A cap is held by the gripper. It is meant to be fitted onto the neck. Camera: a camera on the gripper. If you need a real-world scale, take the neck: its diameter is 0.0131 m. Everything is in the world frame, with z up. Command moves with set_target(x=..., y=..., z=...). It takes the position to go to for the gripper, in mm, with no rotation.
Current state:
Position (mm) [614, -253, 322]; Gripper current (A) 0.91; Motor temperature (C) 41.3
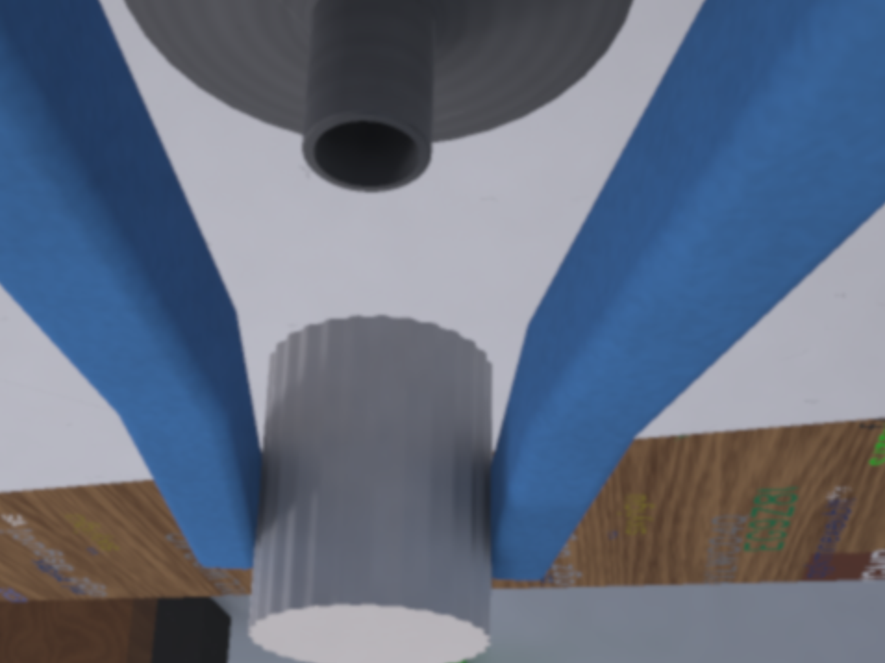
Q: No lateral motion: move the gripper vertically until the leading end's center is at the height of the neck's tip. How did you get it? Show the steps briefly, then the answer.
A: Now at [614, -253, 322]
Move by [0, 0, -27]
x: 614 + 0 = 614
y: -253 + 0 = -253
z: 322 - 27 = 295
Answer: set_target(x=614, y=-253, z=295)

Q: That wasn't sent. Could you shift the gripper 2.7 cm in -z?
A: set_target(x=614, y=-253, z=295)

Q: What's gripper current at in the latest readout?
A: 0.91 A
